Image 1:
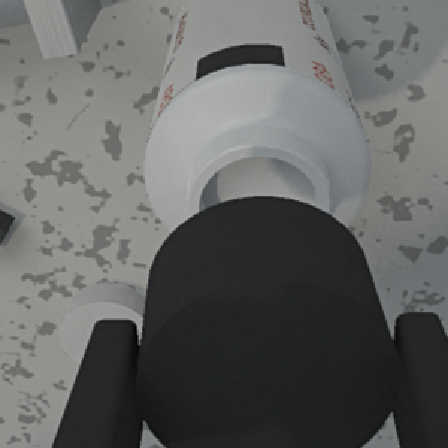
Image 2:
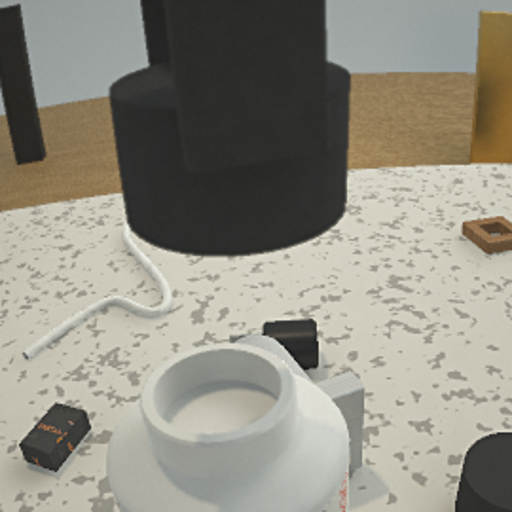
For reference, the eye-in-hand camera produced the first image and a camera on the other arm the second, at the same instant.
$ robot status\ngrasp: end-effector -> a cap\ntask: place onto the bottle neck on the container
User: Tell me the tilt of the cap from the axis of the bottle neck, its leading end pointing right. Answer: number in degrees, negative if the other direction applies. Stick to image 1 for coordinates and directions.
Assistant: -2
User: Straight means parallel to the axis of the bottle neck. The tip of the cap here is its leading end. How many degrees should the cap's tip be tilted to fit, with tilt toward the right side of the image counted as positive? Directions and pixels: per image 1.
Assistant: 2°
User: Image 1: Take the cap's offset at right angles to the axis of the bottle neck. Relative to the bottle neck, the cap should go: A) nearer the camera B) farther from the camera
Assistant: B
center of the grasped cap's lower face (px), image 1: (259, 291)
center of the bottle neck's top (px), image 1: (258, 209)
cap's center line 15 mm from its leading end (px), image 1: (264, 349)
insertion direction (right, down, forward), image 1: [0.00, -0.48, 0.88]
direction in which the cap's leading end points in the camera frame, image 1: [-0.04, -0.46, 0.89]
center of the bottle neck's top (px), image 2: (216, 388)
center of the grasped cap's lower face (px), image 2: (236, 203)
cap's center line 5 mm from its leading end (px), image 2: (234, 177)
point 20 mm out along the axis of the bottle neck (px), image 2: (204, 307)
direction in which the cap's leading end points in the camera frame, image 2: [-0.01, 0.78, 0.63]
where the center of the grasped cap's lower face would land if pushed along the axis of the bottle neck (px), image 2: (253, 377)
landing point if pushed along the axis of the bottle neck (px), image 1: (254, 178)
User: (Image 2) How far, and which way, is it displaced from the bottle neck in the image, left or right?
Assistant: 8 mm right
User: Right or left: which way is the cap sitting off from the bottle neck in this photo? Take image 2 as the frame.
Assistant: right
